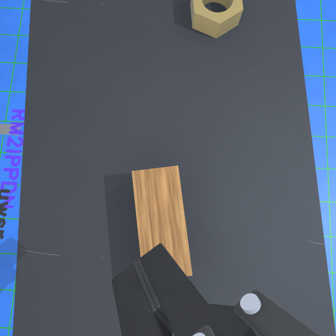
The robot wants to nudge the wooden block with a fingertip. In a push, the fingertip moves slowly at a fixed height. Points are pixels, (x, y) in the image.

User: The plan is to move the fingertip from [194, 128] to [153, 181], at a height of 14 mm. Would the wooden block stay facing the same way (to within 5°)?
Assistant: No.
